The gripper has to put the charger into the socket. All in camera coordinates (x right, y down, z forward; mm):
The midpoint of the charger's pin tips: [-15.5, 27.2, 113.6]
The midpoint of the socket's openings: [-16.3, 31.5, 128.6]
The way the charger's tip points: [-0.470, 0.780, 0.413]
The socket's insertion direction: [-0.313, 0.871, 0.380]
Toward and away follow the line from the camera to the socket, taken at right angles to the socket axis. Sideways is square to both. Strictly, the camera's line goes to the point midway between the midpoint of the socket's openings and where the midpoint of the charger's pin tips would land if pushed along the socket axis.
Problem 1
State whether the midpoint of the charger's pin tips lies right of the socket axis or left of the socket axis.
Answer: Left

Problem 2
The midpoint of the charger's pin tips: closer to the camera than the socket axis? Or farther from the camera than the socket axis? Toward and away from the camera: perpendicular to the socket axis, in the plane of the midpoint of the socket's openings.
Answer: Closer

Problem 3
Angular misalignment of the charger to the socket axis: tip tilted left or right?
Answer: Left

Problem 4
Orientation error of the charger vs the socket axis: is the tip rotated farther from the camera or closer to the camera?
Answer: Farther
